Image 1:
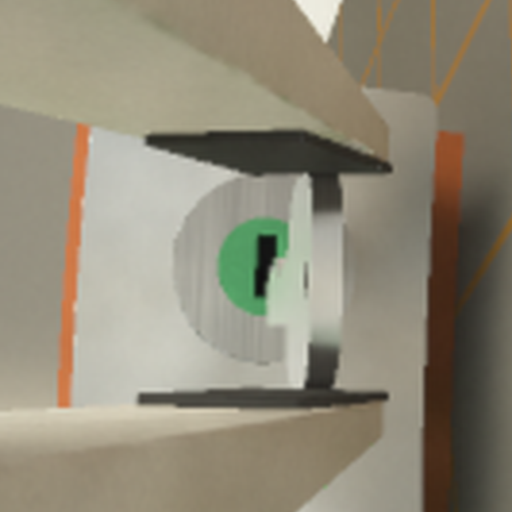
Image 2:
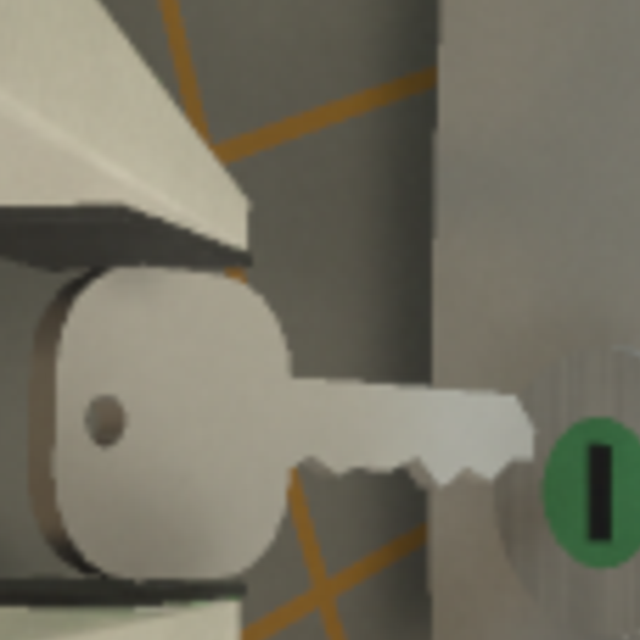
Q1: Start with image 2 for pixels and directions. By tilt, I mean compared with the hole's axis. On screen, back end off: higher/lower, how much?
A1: Higher, 3°
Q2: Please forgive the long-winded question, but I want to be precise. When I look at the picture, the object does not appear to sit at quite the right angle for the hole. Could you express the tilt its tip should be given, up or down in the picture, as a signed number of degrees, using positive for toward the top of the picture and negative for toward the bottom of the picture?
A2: +3°
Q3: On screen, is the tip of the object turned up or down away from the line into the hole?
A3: down
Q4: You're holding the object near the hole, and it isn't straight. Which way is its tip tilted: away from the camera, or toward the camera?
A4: away
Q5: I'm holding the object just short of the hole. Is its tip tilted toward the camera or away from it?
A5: Away from the camera.
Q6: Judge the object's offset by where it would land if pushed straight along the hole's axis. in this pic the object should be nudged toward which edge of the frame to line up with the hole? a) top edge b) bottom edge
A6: b
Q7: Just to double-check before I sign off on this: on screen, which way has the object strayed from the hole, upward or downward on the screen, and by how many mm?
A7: Upward, 5 mm
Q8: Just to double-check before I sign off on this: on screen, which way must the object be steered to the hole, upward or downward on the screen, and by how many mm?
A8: Downward, 5 mm
